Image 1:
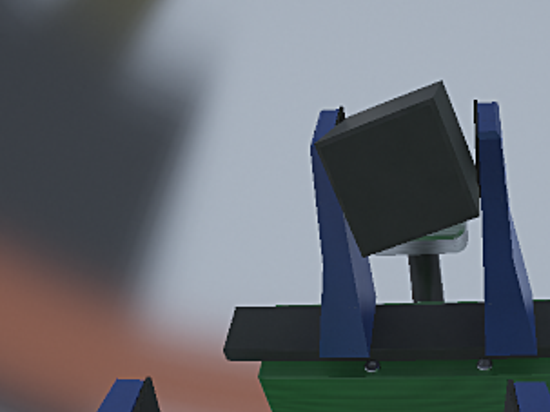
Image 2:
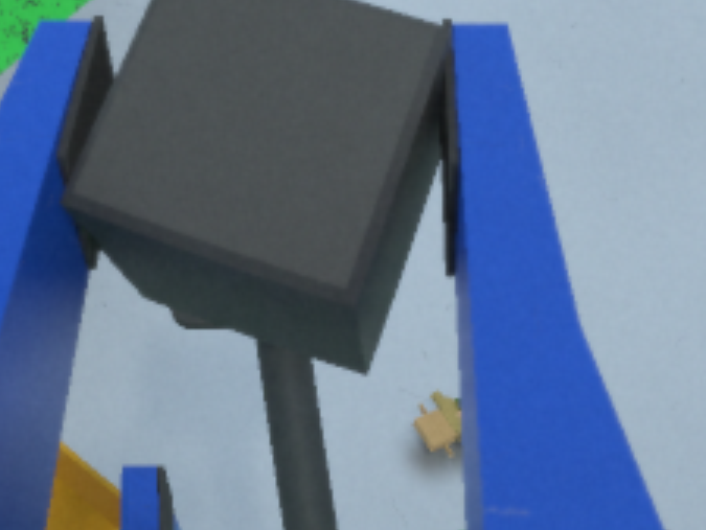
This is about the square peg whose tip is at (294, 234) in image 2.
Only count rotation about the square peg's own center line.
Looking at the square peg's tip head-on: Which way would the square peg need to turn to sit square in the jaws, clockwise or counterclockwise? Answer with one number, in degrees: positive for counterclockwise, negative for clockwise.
-18
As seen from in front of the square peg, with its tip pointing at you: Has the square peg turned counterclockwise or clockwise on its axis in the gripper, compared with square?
counterclockwise
